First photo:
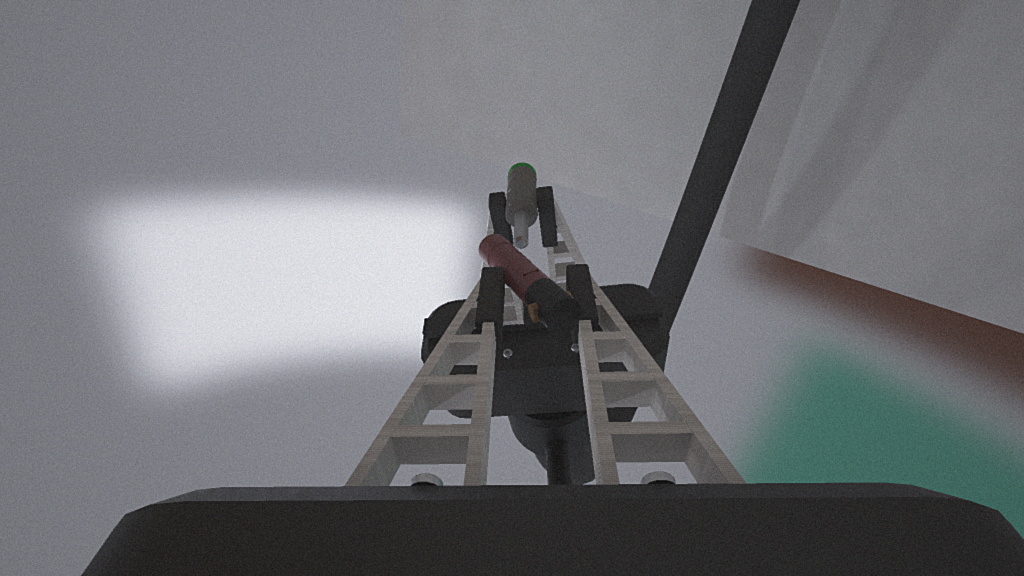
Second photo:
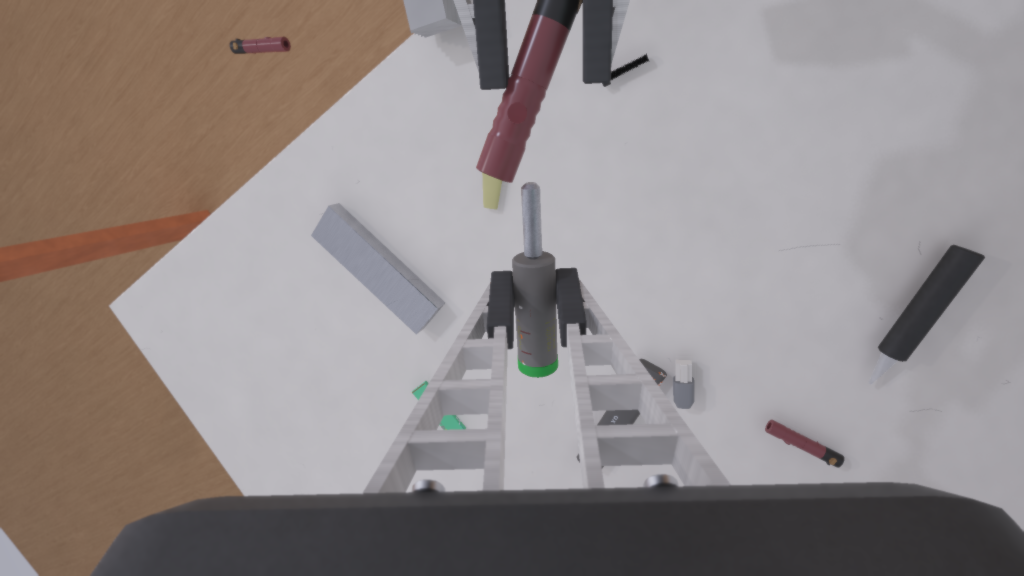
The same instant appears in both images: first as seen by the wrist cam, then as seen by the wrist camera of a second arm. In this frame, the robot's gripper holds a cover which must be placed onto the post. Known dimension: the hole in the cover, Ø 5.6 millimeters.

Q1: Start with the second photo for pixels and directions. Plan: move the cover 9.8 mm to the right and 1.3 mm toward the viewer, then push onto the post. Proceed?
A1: No. Swing the cover's back end 25 degrees to the left and 6 degrees toward the viewer, pivoting on its leading end. Then make that move, and push it straight on.

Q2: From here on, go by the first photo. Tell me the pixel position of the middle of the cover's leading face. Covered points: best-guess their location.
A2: (492, 248)

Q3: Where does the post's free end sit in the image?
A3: (521, 244)

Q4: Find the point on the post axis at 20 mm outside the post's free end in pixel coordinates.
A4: (520, 276)

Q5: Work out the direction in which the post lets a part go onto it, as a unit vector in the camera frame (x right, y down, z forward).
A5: [0.02, -0.59, 0.80]

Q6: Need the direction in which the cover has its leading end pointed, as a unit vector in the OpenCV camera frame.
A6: [-0.38, -0.40, 0.84]

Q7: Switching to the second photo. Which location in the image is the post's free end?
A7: (530, 183)

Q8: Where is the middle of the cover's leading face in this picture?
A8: (494, 175)

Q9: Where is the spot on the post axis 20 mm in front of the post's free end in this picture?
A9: (526, 104)

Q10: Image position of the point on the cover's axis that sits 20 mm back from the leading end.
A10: (521, 102)

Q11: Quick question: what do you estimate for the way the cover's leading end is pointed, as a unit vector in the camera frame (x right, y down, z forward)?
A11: [-0.37, 0.88, 0.29]

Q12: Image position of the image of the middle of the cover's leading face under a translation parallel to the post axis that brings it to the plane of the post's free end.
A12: (494, 184)

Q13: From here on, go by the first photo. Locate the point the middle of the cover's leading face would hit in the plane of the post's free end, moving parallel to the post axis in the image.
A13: (493, 244)
